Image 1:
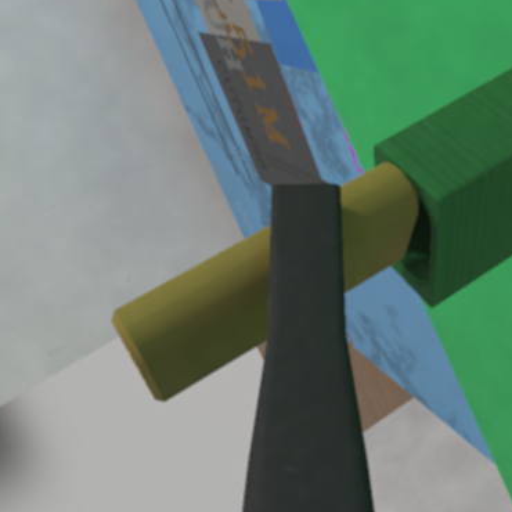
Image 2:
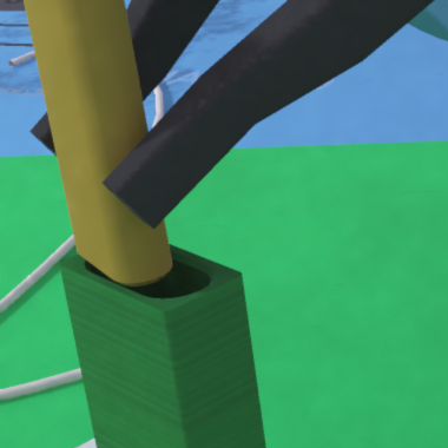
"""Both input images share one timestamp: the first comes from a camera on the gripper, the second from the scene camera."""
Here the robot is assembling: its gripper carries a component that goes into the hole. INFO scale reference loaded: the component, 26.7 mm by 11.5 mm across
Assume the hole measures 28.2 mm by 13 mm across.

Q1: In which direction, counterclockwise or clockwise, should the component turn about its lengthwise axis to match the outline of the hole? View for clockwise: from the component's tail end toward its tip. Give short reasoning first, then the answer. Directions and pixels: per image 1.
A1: Across its tip, its midline runs from (382, 193) to (411, 228)
Matched to the hole, that would run from (382, 196) to (412, 225)
So it's rolled about 12° clockwise
So: Counterclockwise
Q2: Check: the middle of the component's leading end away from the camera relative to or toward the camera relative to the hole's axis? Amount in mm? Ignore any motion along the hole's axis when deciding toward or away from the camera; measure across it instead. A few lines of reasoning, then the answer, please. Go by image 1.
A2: Image 1: tip at (396, 210), hole at (404, 231)
Image 2: tip at (125, 262), hole at (148, 268)
Let g be the gap along the axis, d the offset away from image 1's camera, and s the offset downward in image 1
s ≈ -4.1 mm
In image 1 it looks -0.8 mm out along the axis: 0.92 g + 0.39 d + 0.01 s = -0.8
In image 2 it looks 1.8 mm out along the axis: 0.91 g - 0.42 d = 1.8
Solving: g = 0.5 mm, d = -3.2 mm
So: Toward, 3.2 mm
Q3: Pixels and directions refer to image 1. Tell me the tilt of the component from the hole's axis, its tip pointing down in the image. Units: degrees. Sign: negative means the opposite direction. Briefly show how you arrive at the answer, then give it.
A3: Tip at (396, 210)
50 mm back along its center line: (159, 347)
If it were straight, that would be at (161, 352)
The difference has a component of 5.0 px up in the image
At about 5.94 px/mm, that's 5.0 / 5.94 = 0.8 mm
Its tail end leans asin(0.8 / 50) = 1° that way, so its tip points down in the image
So: 1
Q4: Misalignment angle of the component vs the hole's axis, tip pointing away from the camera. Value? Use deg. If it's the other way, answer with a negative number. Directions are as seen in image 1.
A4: 1
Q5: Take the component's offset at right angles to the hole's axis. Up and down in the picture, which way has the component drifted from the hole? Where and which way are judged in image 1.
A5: Up
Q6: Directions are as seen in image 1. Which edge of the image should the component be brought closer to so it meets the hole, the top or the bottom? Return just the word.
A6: bottom
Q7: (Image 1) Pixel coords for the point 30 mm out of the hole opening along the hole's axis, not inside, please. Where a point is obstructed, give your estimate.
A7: (273, 312)
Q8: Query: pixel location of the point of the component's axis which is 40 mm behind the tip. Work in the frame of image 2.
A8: (84, 56)
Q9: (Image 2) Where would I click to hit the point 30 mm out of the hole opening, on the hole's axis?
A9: (122, 116)
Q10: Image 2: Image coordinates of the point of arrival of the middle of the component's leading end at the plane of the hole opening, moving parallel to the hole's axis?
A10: (125, 265)
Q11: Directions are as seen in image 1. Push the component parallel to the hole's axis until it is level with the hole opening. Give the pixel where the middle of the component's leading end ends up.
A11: (399, 209)
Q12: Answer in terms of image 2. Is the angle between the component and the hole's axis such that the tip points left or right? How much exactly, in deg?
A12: Right, 1 deg
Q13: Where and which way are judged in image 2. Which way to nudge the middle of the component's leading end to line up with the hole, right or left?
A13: Right
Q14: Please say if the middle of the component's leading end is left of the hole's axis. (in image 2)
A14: Yes
